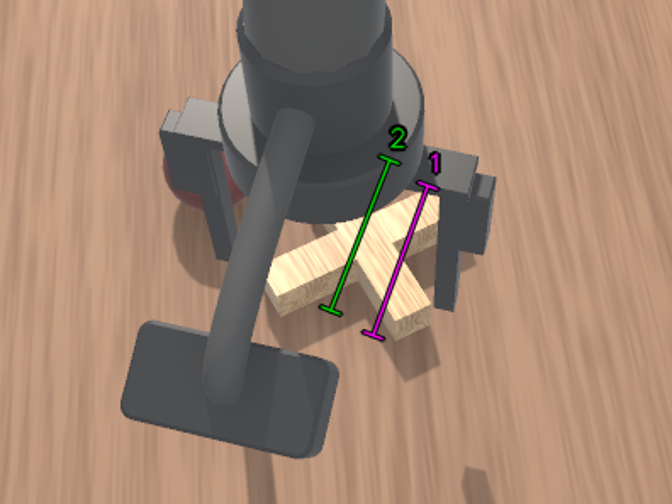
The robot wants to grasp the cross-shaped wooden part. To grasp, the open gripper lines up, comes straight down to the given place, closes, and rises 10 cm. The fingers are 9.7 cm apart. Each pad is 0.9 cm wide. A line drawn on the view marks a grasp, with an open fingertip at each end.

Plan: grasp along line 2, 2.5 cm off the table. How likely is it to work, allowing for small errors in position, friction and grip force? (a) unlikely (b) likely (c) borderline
a
